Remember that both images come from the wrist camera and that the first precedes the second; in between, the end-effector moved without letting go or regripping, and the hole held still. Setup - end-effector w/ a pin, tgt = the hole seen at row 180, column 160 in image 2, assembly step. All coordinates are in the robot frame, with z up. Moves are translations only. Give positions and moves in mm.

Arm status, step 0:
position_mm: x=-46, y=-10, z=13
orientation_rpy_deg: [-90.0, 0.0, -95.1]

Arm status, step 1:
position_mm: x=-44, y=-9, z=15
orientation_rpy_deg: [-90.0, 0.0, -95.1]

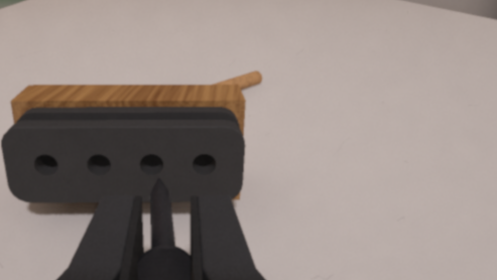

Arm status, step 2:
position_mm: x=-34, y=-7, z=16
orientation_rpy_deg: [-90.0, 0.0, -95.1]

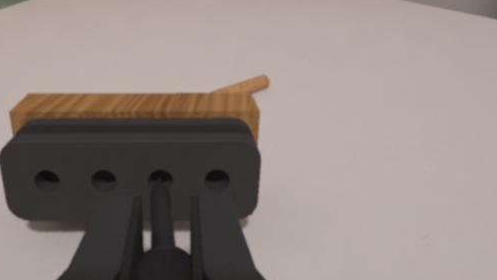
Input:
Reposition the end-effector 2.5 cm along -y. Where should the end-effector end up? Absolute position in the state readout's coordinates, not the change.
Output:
x=-34, y=-32, z=16
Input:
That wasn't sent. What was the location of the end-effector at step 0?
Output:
x=-46, y=-10, z=13
